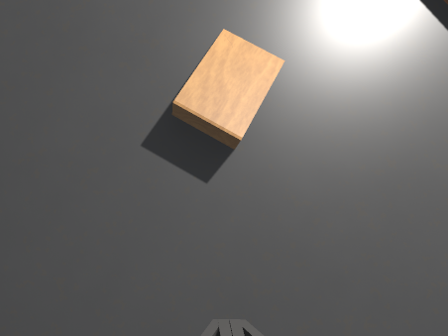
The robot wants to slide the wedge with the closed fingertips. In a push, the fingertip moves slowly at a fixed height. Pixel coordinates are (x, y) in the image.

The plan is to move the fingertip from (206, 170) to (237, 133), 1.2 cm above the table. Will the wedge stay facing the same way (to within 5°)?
No.
